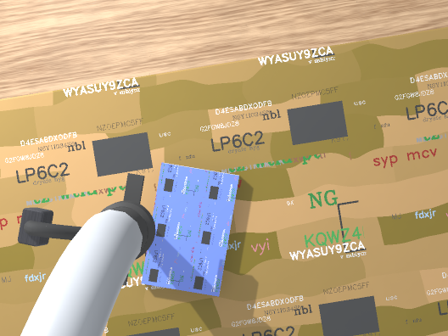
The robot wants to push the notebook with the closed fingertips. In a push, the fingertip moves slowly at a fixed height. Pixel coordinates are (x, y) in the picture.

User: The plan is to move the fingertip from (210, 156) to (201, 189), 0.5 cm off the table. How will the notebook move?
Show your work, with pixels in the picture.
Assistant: In the picture, it goes mostly down.
The center of mass is at (190, 229).
The push's line passes through the center of mass.
Pushing down, through the center of mass, slides it with almost no turn.
Answer: It slides along with almost no turn.
